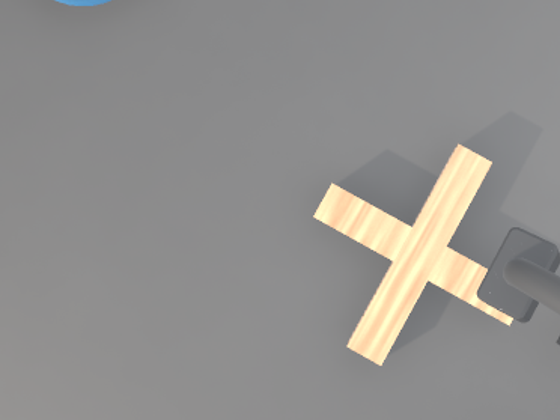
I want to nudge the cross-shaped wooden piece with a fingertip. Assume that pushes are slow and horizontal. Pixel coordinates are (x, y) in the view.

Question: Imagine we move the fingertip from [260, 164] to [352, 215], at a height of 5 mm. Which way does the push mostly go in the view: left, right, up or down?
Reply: right

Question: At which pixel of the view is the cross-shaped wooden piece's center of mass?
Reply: [419, 253]

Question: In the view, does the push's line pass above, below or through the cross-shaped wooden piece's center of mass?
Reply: Through it

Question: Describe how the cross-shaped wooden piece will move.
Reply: It slides along with almost no turn.
